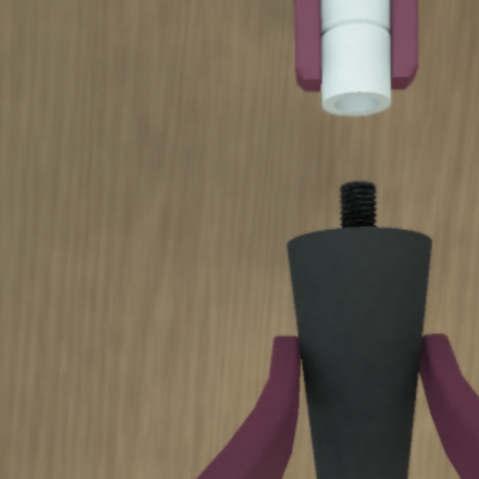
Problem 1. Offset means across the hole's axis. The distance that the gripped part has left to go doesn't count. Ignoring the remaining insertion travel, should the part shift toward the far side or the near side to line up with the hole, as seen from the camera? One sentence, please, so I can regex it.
It should shift toward the far side.

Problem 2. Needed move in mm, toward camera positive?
-1.5 mm

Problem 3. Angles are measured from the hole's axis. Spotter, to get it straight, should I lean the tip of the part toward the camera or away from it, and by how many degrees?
Toward the camera, 5°
